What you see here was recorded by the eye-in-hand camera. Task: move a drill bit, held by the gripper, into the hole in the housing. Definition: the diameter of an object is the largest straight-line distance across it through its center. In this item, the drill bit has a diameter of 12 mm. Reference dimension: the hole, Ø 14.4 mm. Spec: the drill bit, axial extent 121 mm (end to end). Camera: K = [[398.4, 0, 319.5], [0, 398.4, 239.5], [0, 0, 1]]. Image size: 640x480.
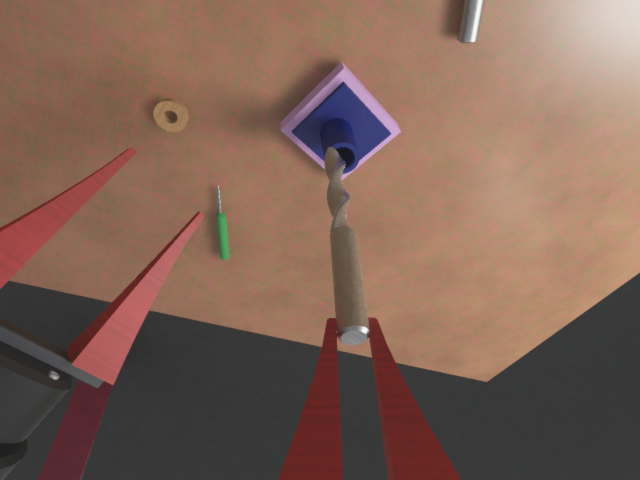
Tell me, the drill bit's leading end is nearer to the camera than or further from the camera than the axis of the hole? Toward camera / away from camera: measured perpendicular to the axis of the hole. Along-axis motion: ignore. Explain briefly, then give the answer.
Leading end at (334, 154), hole at (341, 158)
Gap along the axis ≈ 8.3 mm
Pushed straight in, it lands at (332, 147)
Its miss has a component of 13.0 px nearer to the camera
Scale that way ≈ 1.47 px/mm
Offset = 13.0 / 1.47 = 8.8 mm
Answer: nearer
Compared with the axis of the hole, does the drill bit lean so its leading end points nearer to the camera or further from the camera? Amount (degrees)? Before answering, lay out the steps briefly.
Leading end at (334, 154)
50 mm back along its center line: (340, 210)
If it were straight, that would be at (344, 207)
The difference has a component of 2.3 px further from the camera
At about 1.62 px/mm, that's 2.3 / 1.62 = 1.4 mm
Its back end leans asin(1.4 / 50) = 2° that way, so its leading end points nearer to the camera
Answer: 2° nearer
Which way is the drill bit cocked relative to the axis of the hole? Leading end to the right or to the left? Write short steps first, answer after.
Leading end at (334, 154)
50 mm back along its center line: (340, 210)
If it were straight, that would be at (344, 207)
The difference has a component of 4.9 px to the left
At about 2.06 px/mm, that's 4.9 / 2.06 = 2.4 mm
Its back end leans asin(2.4 / 50) = 3° that way, so its leading end points to the right
Answer: right
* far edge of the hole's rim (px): (344, 168)
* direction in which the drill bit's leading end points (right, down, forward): [-0.03, -0.70, 0.72]
